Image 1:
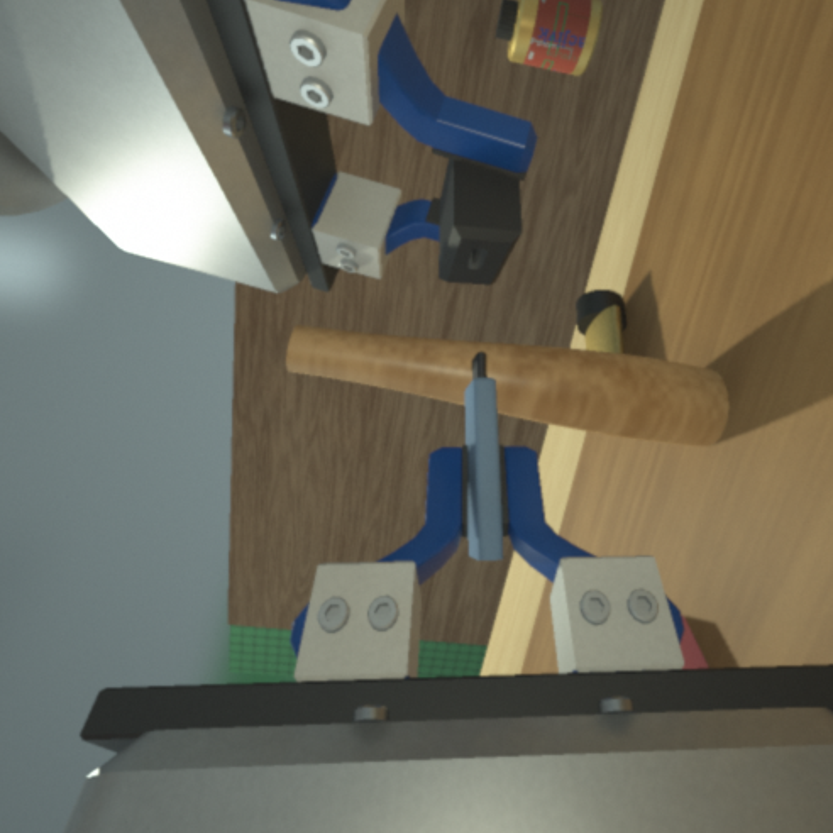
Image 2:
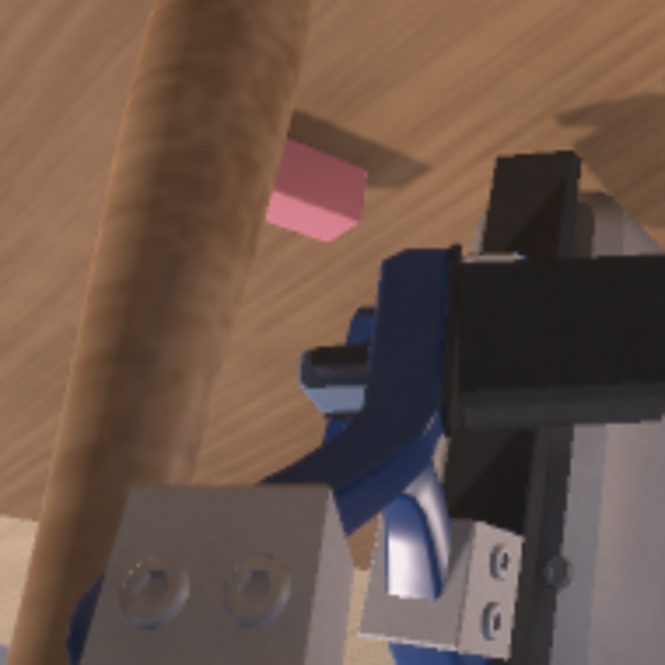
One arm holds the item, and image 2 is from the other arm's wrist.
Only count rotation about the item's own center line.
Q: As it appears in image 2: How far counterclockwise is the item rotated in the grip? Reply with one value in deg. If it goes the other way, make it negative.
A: 10
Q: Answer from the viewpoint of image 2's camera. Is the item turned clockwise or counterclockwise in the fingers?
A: Counterclockwise
